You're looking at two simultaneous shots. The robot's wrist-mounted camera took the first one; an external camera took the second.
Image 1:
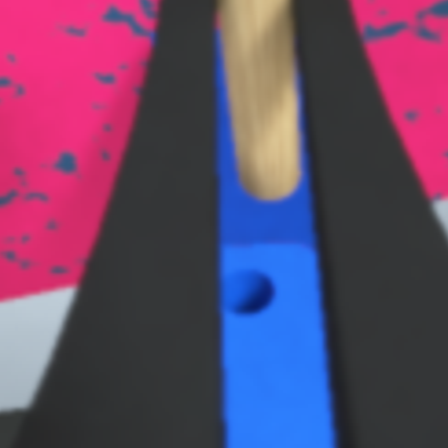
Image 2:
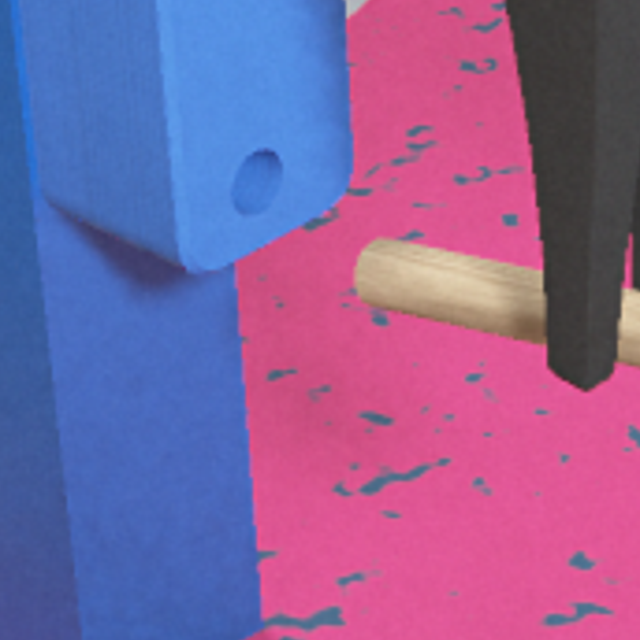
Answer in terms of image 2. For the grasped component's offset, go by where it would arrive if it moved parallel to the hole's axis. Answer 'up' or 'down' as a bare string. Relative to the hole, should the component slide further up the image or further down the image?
up

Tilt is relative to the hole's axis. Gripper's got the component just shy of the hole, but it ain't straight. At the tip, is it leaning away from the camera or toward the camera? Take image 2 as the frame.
Away

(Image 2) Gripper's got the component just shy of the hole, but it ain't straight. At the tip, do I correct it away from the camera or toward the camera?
Toward

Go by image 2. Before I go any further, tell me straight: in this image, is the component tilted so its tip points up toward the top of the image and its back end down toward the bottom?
No

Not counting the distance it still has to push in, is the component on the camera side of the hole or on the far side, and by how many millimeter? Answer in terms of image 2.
On the camera side, 2.9 mm.
